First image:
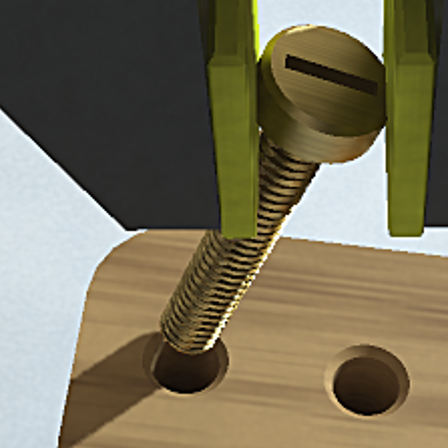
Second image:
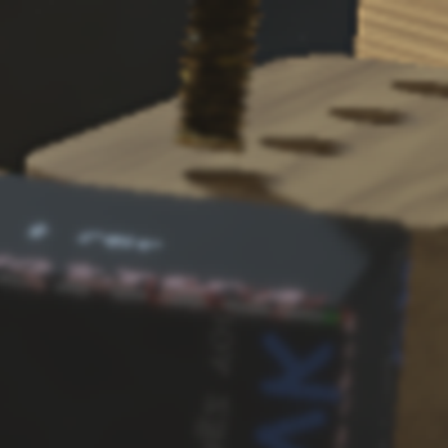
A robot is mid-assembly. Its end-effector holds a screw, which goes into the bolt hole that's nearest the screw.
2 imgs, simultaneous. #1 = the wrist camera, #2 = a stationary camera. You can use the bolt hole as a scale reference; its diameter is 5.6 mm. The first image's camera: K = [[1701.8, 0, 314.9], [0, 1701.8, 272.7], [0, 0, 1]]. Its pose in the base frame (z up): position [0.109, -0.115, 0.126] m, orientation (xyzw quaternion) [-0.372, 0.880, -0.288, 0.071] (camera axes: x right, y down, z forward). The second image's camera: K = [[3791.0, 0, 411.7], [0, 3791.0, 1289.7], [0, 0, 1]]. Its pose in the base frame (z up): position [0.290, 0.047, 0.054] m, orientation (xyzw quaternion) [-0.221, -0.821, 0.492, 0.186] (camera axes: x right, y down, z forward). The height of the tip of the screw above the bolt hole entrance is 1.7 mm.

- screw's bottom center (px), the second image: [208, 147]

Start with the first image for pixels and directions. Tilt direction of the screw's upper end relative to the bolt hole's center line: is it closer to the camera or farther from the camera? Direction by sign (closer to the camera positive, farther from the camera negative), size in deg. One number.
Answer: -1

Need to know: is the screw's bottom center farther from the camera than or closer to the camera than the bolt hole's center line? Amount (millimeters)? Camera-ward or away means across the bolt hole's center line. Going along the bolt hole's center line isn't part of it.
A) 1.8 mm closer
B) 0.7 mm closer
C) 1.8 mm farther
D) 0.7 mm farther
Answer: C

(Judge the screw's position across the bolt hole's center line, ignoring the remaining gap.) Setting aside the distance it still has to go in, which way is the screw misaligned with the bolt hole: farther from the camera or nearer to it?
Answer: Farther
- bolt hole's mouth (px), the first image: [185, 359]
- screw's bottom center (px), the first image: [187, 329]
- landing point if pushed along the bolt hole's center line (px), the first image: [187, 340]
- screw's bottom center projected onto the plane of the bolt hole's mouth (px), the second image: [207, 174]
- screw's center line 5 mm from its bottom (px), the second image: [218, 67]
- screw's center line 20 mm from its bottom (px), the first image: [268, 187]
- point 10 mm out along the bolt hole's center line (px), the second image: [245, 17]
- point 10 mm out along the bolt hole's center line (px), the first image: [189, 291]
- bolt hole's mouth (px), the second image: [234, 178]
